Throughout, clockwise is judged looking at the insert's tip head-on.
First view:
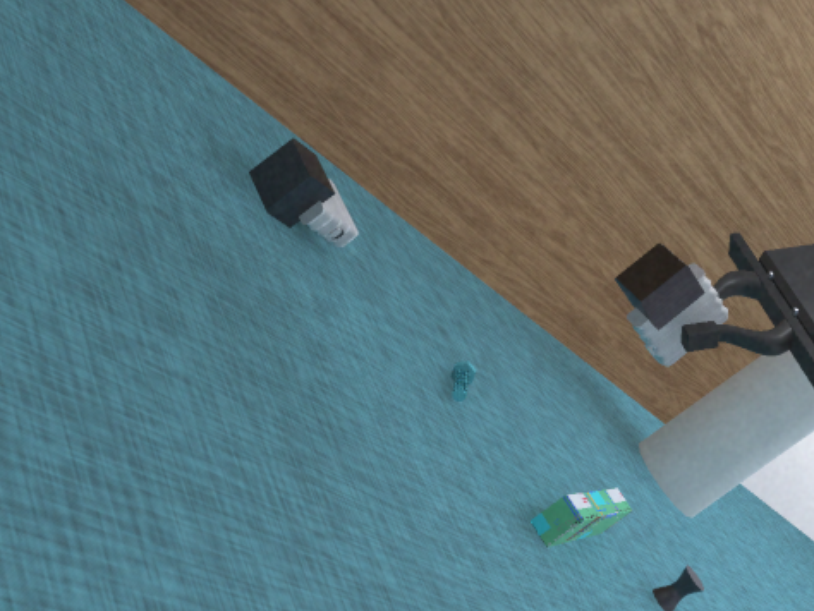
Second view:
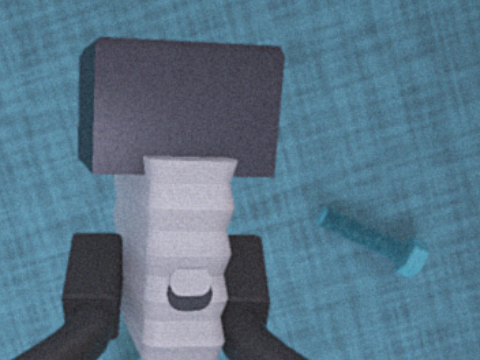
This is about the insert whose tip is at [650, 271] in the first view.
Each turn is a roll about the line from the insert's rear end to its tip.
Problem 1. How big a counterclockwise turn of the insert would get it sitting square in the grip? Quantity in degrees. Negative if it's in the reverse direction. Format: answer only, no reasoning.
-12

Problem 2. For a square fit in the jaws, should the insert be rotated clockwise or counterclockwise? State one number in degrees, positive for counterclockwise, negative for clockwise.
-12
